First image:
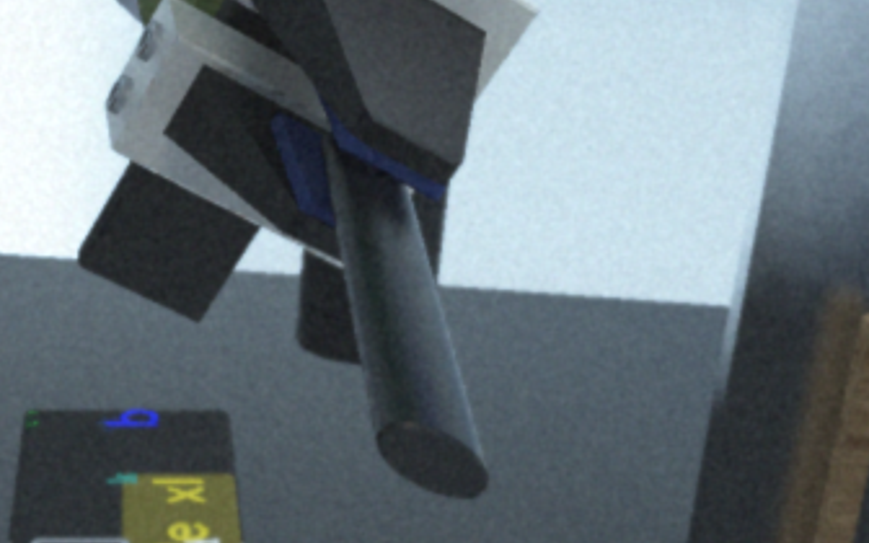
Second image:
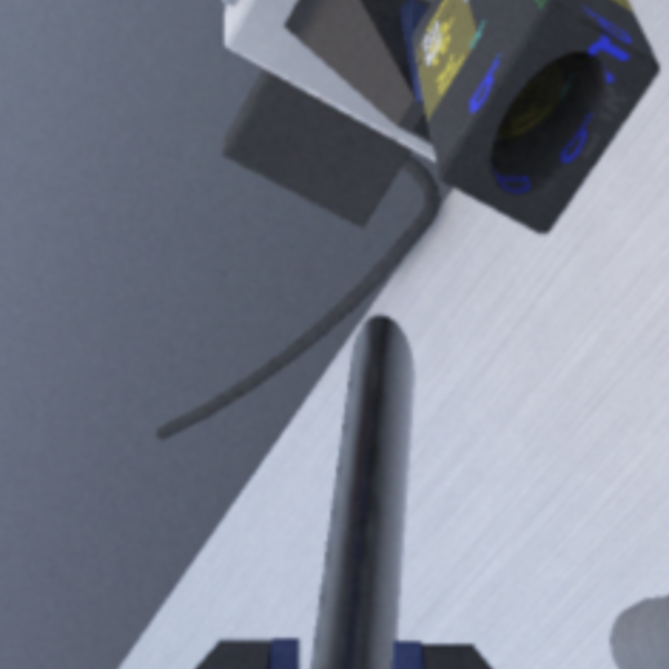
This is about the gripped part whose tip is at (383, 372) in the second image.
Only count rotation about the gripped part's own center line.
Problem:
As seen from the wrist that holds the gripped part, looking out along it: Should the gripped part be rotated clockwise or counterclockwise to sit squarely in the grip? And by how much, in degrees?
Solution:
4° clockwise
